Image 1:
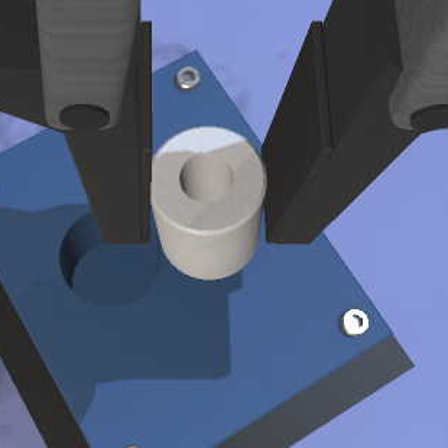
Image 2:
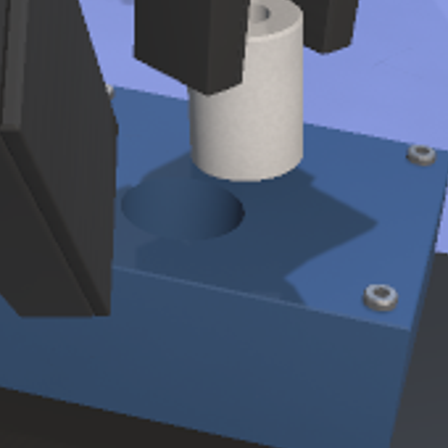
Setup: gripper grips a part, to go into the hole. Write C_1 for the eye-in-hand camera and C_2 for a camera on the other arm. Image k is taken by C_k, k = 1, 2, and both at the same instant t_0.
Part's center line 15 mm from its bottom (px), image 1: [207, 202]

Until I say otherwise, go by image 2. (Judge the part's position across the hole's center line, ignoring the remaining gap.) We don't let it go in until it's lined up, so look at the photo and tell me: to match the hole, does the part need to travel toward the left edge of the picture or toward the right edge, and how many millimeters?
Toward the left edge, 10 mm
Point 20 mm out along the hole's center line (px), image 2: [192, 96]
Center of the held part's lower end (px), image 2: [247, 152]
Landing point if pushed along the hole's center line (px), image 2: [245, 163]
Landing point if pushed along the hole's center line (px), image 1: [208, 235]
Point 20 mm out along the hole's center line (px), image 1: [105, 226]

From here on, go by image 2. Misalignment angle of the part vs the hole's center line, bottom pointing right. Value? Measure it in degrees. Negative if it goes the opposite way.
6.6

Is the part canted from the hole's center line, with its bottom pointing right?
Yes
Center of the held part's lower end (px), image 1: [209, 231]
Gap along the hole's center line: 2 mm
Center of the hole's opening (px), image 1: [110, 256]

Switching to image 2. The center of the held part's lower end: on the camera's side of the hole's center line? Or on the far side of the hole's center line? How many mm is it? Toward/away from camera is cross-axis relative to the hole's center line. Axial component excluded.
17 mm to the far side

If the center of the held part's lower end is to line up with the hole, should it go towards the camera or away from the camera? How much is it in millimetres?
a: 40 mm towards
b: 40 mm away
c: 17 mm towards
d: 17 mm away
c
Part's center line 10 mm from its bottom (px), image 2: [245, 100]
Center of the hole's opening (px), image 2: [182, 207]
